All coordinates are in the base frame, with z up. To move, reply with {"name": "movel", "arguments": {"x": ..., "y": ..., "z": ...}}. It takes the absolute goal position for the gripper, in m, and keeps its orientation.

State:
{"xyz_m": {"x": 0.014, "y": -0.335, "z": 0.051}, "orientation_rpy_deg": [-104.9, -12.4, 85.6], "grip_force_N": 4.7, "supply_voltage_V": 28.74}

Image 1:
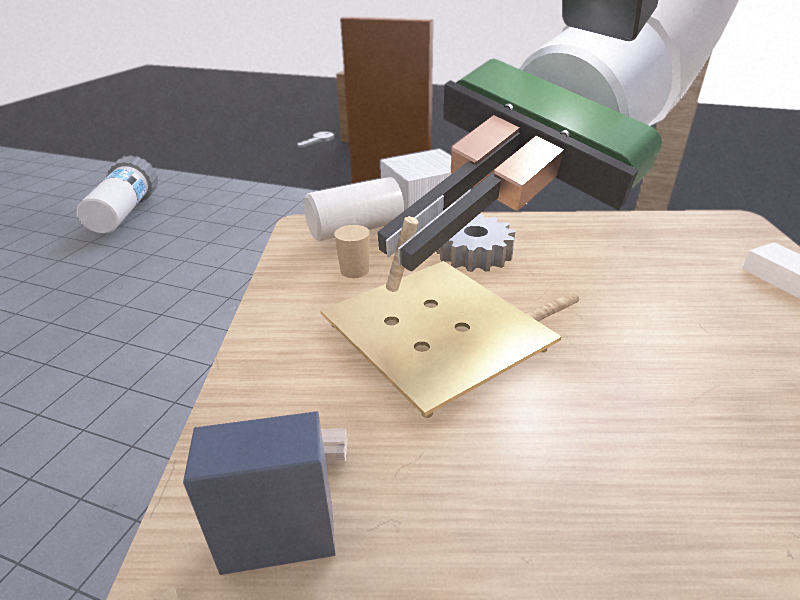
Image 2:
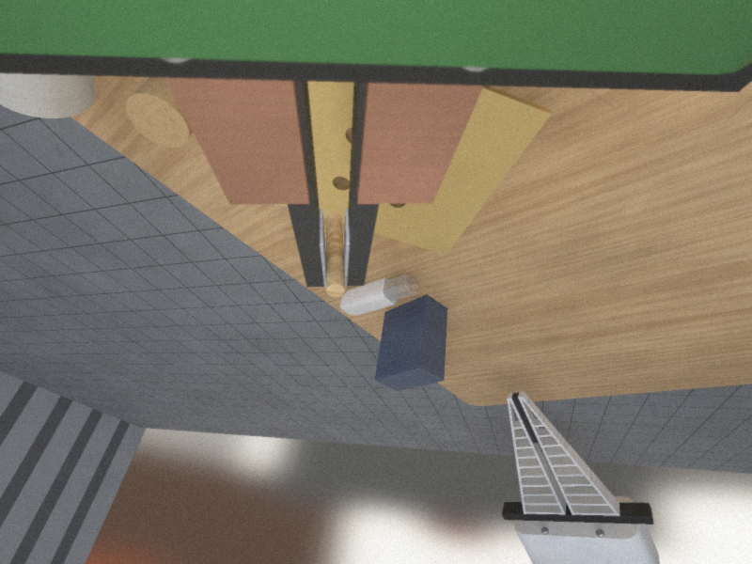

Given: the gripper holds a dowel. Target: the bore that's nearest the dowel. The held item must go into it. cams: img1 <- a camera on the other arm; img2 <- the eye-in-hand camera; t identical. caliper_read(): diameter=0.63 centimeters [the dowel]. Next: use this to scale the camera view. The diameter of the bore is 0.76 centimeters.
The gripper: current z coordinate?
0.051 m
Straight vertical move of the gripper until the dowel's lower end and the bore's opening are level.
{"name": "movel", "arguments": {"x": 0.014, "y": -0.335, "z": 0.031}}
